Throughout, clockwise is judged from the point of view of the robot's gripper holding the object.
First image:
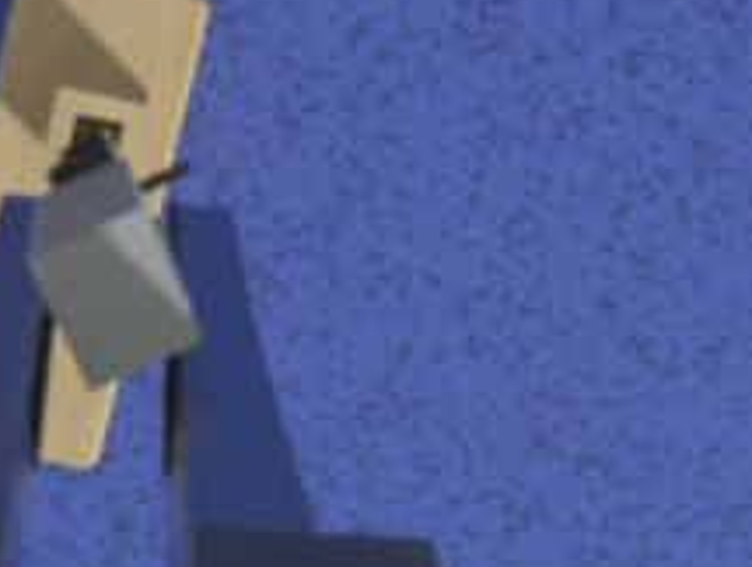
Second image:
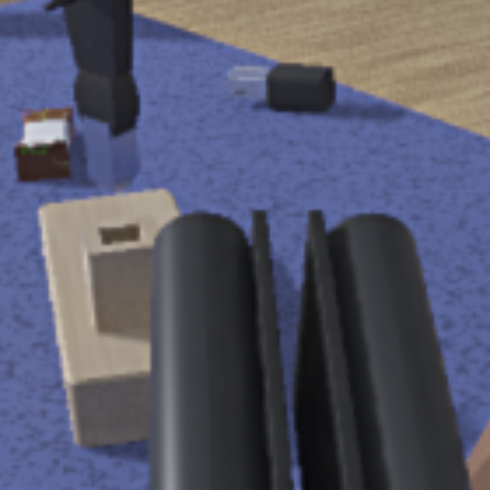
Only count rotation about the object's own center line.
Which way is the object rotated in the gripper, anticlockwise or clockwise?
Anticlockwise
